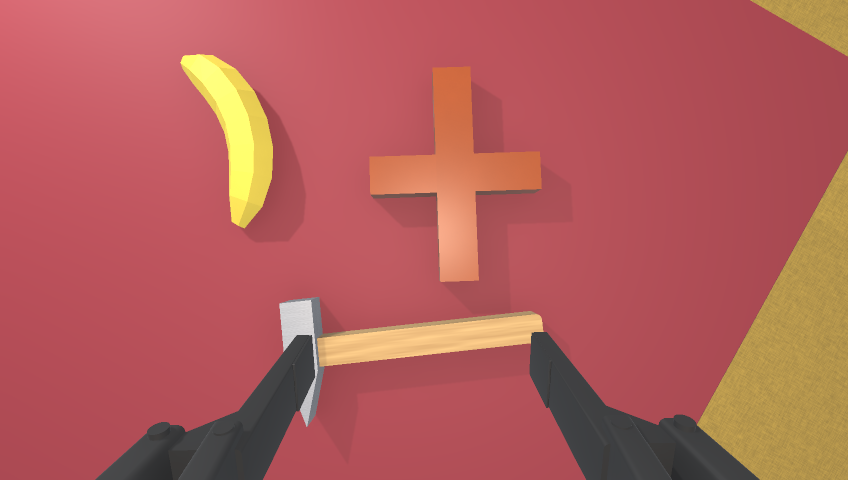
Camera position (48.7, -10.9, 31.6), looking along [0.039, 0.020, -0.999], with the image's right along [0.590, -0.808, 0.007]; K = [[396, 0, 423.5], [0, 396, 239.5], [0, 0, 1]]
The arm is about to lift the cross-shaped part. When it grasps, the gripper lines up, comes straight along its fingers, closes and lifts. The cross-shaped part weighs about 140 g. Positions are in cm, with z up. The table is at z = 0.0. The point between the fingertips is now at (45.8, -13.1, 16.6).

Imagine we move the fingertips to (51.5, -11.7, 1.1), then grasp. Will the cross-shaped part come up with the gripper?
Yes.

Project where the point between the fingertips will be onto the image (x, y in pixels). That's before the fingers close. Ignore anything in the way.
(450, 233)

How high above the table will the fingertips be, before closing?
1.1 cm

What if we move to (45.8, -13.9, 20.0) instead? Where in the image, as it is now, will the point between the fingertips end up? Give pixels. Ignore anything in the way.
(445, 400)

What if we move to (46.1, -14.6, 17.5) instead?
(460, 379)

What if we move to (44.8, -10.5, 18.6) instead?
(338, 346)

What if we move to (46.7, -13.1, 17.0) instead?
(436, 337)
